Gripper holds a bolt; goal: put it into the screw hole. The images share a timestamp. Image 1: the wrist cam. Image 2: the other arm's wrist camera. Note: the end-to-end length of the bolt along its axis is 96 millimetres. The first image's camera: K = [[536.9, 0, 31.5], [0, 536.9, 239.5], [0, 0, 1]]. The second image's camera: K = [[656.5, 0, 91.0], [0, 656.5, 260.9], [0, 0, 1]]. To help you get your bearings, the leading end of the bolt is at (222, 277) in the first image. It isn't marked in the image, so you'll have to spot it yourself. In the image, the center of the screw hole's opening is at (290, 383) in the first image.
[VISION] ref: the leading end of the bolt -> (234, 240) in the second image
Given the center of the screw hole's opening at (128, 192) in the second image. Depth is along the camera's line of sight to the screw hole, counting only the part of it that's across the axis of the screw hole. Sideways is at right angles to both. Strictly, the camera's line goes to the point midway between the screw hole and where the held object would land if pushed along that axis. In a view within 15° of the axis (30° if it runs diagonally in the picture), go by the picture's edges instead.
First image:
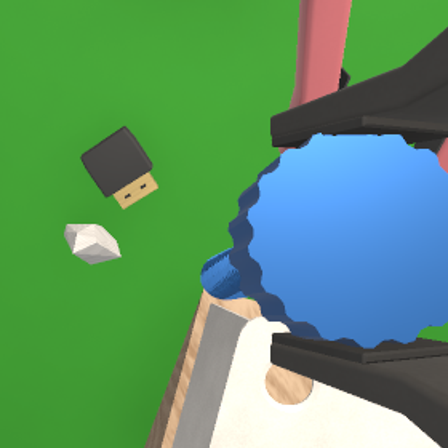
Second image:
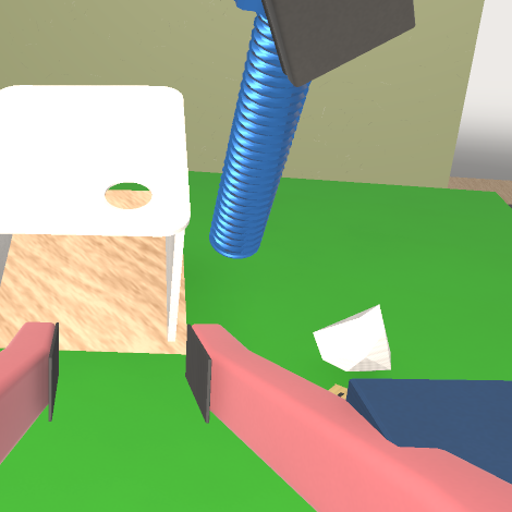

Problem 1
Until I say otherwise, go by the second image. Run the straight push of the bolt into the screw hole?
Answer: Not yet. Swing the bolt's rear end 3° to the left and 7° further from the camera, pivoting on its tip. Move the bolt 35.1 mm to the left and 27.6 mm further from the camera. Then guide it straight in.
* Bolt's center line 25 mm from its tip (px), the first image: (243, 271)
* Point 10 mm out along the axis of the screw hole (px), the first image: (301, 390)
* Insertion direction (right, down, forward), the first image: [0.09, 0.01, 1.00]
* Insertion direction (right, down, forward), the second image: [0.03, 0.73, 0.68]
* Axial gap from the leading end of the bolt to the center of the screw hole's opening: 5.1 mm
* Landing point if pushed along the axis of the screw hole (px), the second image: (232, 252)
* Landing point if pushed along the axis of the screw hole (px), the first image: (219, 276)
